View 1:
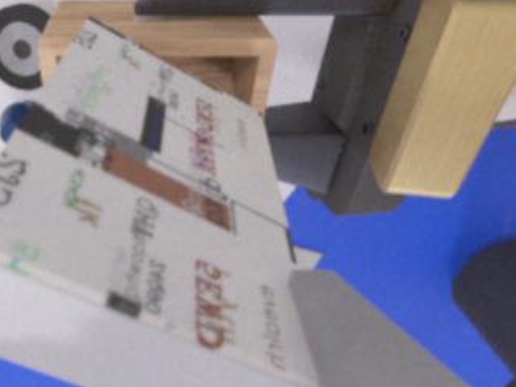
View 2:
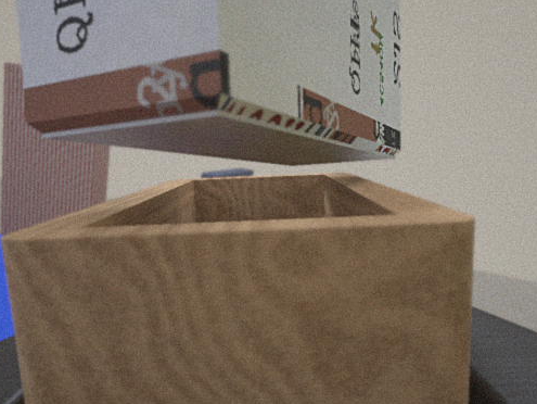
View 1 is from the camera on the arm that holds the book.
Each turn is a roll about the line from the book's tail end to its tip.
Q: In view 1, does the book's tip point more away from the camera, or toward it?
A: away
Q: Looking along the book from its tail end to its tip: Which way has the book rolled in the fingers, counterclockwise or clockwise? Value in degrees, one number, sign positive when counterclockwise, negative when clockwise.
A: -26.4
